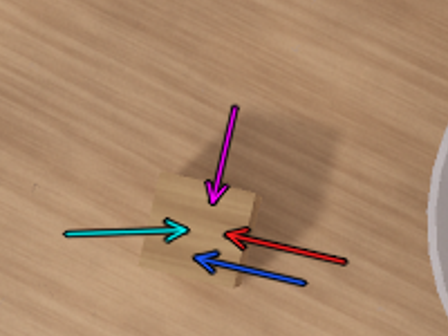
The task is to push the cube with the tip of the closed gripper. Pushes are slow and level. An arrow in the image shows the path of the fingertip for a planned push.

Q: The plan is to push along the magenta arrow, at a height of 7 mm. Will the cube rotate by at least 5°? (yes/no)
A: no
